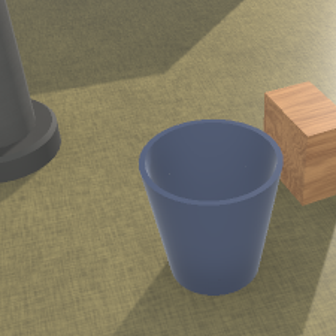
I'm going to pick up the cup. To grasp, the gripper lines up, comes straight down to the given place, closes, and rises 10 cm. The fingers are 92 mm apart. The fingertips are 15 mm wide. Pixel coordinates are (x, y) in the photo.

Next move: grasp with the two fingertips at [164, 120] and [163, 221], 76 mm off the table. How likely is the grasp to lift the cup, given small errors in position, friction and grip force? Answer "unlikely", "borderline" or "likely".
borderline
